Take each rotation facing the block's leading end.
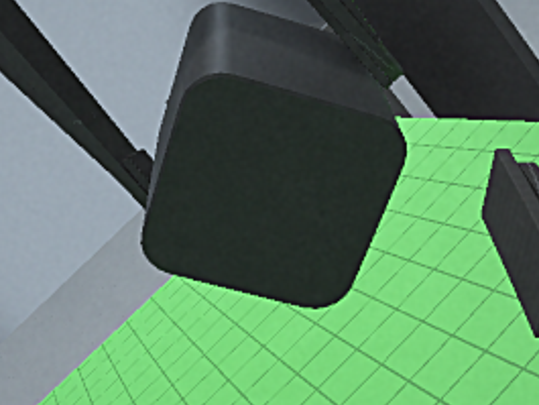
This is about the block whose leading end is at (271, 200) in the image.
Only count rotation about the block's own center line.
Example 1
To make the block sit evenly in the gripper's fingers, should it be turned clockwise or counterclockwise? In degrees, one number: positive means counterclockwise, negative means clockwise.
-29.5

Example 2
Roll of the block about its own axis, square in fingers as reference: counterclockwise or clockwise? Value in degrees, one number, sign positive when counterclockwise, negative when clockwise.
29.5
